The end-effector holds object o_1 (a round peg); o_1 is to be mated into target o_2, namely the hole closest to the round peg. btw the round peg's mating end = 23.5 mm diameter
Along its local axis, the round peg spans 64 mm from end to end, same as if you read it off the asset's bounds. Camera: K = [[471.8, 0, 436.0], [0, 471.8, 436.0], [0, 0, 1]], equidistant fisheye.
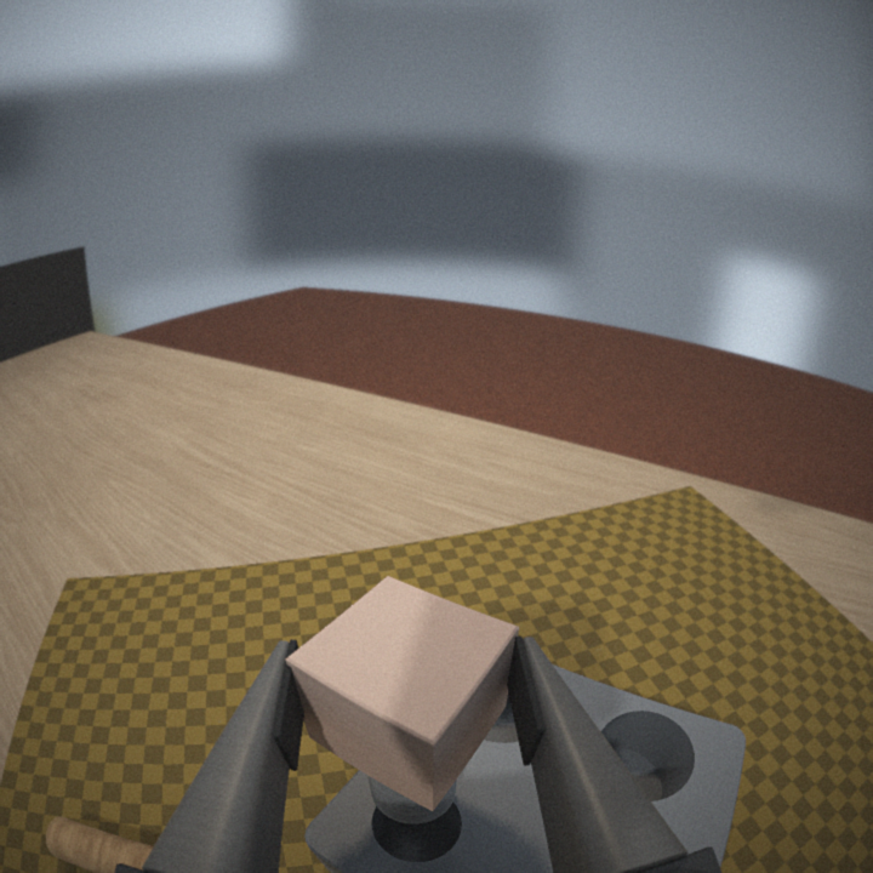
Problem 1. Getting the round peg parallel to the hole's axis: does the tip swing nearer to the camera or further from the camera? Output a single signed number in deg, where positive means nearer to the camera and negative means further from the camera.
-6

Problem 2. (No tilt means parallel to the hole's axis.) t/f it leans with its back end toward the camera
false

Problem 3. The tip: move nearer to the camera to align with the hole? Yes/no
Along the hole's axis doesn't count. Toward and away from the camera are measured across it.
Yes

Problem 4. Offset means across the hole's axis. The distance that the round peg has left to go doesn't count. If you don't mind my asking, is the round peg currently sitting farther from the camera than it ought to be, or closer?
farther

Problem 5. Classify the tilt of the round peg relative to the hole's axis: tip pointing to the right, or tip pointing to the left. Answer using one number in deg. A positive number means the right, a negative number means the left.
1

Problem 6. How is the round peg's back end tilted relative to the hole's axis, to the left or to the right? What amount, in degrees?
Left, 1 degree

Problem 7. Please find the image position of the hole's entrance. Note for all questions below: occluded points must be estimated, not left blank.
(416, 822)

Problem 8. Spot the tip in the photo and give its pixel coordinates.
(413, 790)

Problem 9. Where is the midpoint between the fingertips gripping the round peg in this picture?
(406, 663)

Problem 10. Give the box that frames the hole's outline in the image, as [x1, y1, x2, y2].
[371, 785, 461, 862]

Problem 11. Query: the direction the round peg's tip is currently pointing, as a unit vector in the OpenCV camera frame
[-0.01, 0.93, 0.36]

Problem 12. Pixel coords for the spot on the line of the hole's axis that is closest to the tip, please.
(416, 817)

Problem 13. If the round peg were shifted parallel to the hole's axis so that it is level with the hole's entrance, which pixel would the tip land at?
(413, 797)

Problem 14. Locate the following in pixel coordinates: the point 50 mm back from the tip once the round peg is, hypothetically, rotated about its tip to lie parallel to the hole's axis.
(411, 706)
